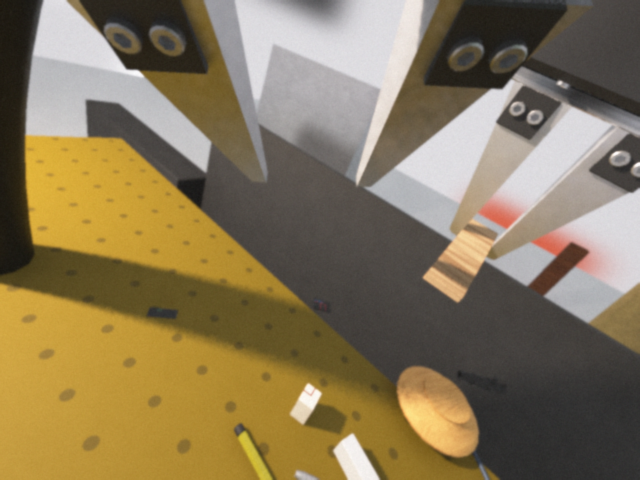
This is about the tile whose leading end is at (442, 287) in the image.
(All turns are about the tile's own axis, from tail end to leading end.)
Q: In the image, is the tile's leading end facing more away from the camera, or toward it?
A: Toward
